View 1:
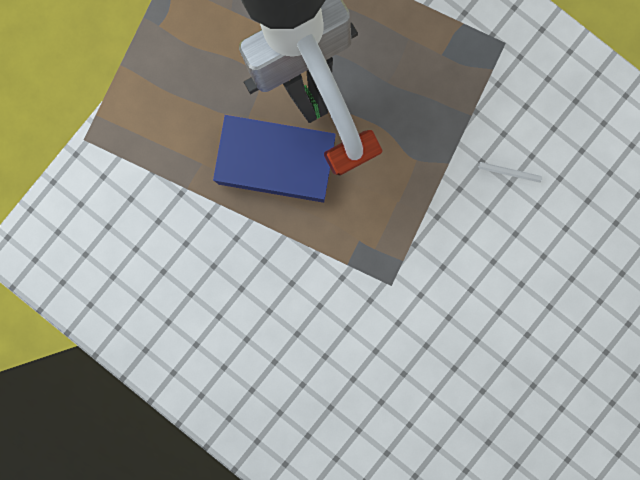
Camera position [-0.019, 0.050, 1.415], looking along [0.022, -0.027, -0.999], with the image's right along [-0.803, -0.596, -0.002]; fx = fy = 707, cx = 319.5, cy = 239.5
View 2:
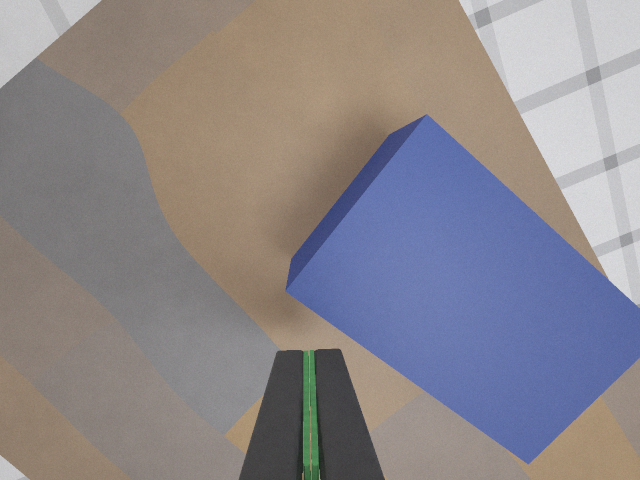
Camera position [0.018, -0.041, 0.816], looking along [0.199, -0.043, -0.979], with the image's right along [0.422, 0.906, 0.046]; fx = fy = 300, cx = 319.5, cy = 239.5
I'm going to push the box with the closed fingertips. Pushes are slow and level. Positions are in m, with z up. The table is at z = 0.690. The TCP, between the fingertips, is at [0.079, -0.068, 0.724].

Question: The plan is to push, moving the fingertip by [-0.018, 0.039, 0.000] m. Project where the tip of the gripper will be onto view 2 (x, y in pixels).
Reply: [394, 284]

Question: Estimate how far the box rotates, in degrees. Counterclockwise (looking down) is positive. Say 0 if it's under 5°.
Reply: -25

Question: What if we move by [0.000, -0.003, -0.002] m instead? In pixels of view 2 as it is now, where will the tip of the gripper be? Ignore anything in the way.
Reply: [302, 375]

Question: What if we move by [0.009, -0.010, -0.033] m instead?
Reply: [298, 354]

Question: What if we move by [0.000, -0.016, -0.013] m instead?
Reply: [272, 370]

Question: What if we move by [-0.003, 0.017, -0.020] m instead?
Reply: [343, 321]

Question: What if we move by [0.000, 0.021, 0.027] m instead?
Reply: [387, 412]

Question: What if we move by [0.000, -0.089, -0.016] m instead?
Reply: [110, 439]
